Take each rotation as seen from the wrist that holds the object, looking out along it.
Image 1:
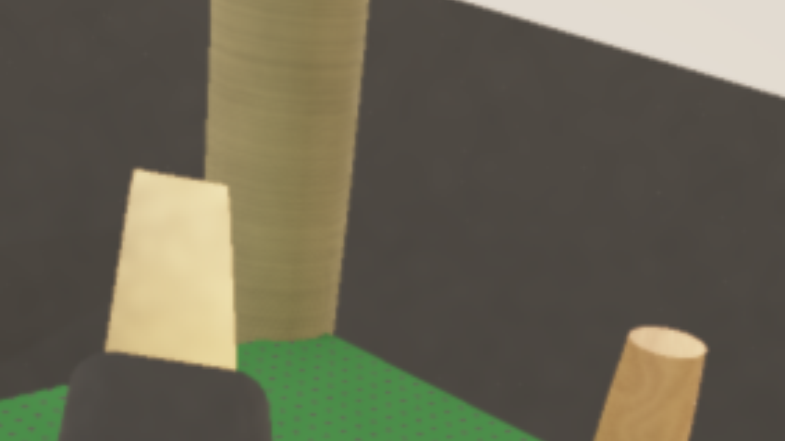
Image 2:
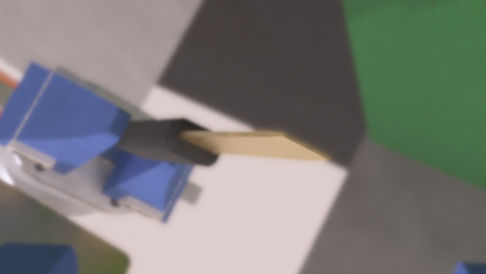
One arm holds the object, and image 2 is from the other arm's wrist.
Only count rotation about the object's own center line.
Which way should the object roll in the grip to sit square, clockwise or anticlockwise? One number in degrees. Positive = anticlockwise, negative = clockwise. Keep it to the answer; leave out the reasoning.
+4
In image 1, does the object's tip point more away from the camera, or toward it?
Away
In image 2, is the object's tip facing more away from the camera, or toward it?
Toward
